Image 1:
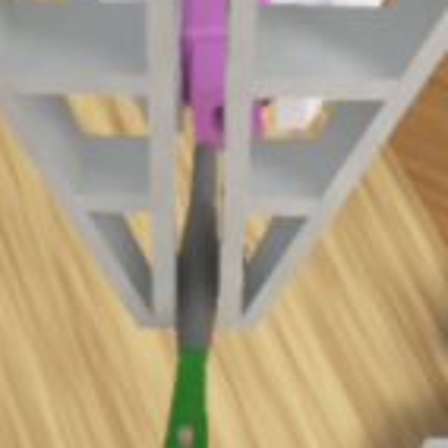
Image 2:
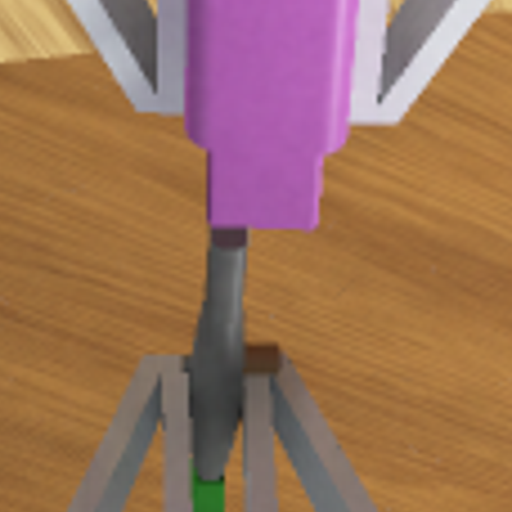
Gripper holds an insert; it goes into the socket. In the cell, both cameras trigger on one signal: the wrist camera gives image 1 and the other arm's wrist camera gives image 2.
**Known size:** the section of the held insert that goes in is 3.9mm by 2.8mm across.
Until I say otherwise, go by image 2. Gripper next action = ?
Swing the insert's back end 2° right, pivoting on its tip. Roll it 5° counterclockwise, as seen from its back end. Move the insert 2.3 mm right. Then slide it straight in.
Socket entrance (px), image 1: (227, 120)
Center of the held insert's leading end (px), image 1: (206, 154)
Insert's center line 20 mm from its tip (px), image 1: (197, 285)
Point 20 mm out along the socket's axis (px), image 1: (228, 244)
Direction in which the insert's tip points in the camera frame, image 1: [0.02, -0.73, 0.69]
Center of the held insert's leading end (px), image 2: (229, 230)
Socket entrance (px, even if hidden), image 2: (264, 180)
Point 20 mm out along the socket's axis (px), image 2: (256, 350)
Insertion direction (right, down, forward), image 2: [0.05, -0.68, -0.73]
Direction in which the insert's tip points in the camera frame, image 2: [0.08, -0.68, -0.73]
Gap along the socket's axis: 5.7 mm
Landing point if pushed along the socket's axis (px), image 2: (230, 178)
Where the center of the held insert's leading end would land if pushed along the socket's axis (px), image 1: (206, 121)
